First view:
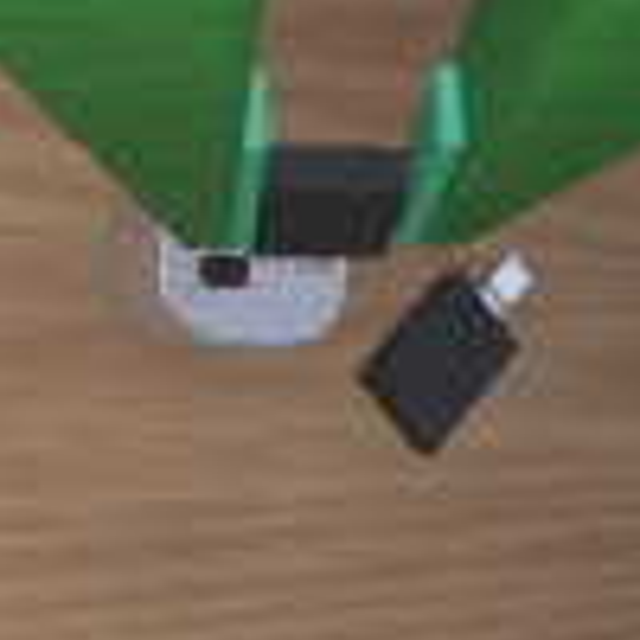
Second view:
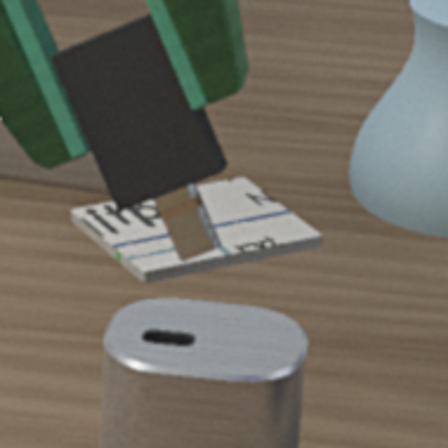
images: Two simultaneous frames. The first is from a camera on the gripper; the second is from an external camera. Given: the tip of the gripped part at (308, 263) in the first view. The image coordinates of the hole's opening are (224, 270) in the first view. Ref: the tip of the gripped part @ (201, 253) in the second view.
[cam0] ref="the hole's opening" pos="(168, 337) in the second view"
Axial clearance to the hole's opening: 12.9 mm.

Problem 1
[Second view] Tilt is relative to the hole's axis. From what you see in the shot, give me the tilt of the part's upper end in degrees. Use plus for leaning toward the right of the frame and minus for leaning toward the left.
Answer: -27°
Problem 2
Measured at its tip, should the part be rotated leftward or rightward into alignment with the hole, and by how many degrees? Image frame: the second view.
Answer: Leftward, 27°
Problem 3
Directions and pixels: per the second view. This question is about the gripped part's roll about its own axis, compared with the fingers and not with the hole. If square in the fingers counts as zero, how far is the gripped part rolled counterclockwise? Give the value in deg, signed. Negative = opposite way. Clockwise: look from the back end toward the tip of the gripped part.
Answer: -2
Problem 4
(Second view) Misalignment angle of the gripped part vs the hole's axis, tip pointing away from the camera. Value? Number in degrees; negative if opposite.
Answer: -16
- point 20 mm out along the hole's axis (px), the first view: (316, 255)
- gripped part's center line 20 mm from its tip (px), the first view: (323, 205)
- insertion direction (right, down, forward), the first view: [-0.49, 0.13, 0.86]
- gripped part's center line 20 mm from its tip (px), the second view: (140, 112)
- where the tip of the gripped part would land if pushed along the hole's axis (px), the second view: (195, 341)
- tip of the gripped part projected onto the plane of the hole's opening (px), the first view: (250, 273)
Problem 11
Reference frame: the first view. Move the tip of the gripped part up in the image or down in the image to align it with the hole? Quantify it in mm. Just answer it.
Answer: 1 mm up
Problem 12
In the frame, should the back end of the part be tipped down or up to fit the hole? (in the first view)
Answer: down
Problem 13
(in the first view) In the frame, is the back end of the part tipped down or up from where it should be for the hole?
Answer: up
